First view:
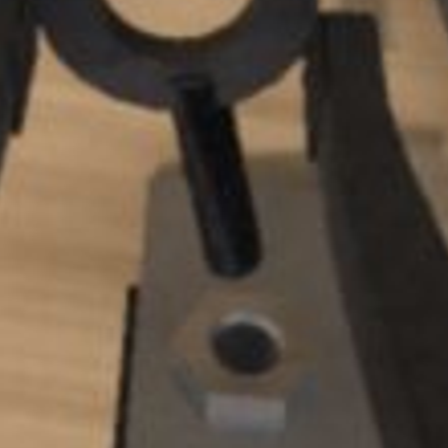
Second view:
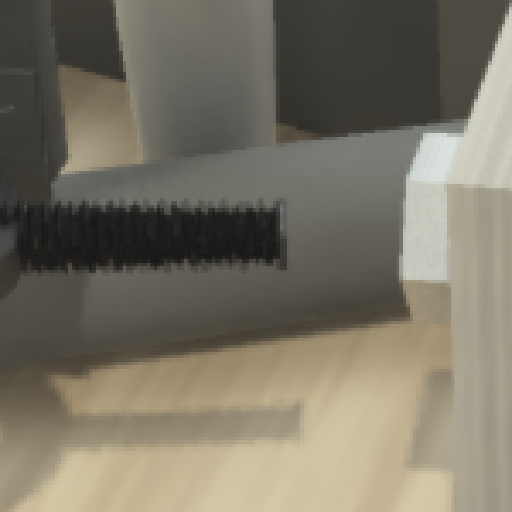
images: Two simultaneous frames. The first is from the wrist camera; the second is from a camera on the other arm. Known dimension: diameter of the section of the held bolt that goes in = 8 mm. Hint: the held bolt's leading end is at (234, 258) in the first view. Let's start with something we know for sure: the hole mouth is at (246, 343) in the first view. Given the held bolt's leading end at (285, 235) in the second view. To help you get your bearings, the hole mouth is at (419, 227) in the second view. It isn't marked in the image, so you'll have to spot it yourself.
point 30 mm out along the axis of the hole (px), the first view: (264, 161)
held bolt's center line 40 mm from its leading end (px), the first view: (180, 10)
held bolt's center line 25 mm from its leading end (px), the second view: (37, 238)
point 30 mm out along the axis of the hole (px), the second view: (137, 205)
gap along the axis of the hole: 14 mm
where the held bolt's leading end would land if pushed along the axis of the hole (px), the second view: (414, 245)
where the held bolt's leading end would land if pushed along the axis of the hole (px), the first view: (227, 337)

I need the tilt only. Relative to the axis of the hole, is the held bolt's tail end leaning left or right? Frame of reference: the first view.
left

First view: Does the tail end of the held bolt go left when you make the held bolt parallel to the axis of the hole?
no

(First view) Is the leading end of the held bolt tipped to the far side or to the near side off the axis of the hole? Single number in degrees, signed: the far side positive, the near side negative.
4
